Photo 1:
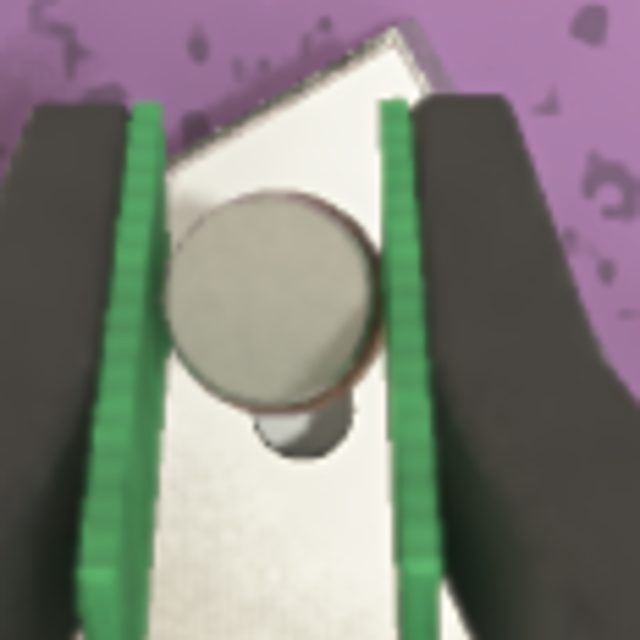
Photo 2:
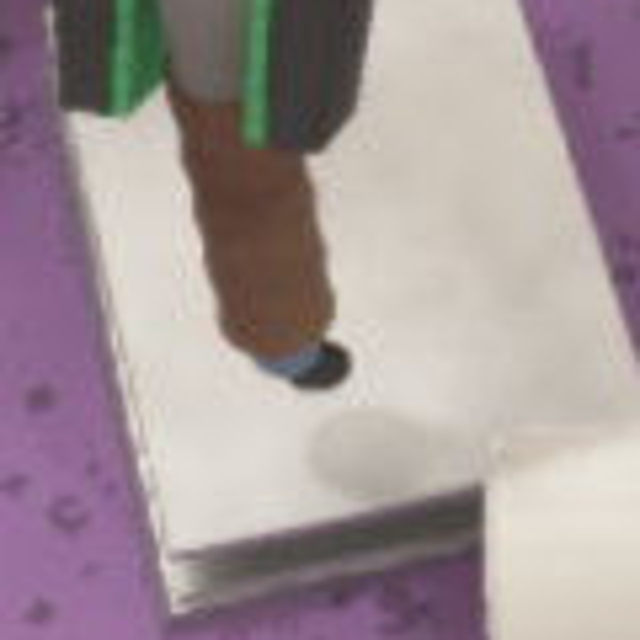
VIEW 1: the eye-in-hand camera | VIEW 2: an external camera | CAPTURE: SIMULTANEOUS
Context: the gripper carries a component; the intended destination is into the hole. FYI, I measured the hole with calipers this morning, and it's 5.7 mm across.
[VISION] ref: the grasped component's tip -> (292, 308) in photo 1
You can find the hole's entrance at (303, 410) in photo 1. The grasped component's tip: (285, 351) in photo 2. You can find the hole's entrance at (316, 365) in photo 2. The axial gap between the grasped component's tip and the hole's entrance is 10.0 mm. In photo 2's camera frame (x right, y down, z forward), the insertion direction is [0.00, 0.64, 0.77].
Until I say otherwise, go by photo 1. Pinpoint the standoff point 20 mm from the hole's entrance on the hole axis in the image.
(304, 461)
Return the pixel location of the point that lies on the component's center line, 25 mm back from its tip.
(282, 305)
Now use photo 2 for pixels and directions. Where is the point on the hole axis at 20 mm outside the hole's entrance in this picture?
(294, 205)
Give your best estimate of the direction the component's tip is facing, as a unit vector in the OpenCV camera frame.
[0.01, 0.56, 0.83]
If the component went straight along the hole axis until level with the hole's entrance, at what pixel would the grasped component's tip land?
(296, 429)
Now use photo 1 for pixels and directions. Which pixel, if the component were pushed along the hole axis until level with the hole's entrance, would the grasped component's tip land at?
(292, 291)
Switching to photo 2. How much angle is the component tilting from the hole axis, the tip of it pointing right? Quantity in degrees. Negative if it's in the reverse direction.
2
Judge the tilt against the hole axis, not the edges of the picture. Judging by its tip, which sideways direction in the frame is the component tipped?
Right
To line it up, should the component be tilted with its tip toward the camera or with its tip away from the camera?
Tilt it 6° with its tip toward the camera.
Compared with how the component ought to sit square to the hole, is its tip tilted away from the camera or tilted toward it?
Away from the camera
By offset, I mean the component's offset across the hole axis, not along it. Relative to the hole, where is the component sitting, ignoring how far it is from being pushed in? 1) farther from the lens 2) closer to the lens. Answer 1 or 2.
2
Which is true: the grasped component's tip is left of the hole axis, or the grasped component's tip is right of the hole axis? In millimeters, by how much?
2.4 mm left
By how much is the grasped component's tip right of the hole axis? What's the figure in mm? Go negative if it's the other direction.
-2.4
